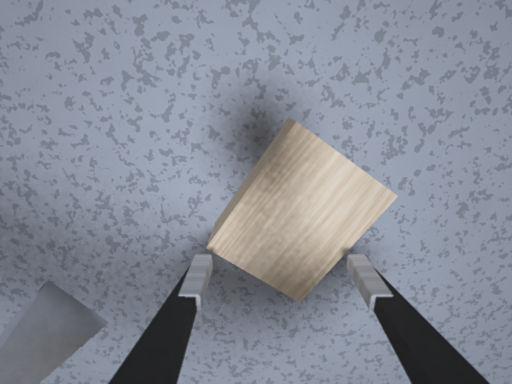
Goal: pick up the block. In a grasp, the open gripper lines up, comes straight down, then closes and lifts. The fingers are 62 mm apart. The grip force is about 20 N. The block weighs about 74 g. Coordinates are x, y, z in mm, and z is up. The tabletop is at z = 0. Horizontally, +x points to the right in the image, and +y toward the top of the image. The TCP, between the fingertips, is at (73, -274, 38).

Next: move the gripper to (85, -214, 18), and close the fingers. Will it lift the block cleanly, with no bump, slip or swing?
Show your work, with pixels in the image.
Open fingertips: (239, 125) and (374, 124)
Their height above the table: 18 mm
Way in: clear.
The fingers overlap it by 12 mm from their tips.
They meet a corner or a slope.
That's too steep for friction to hold.
Answer: No.
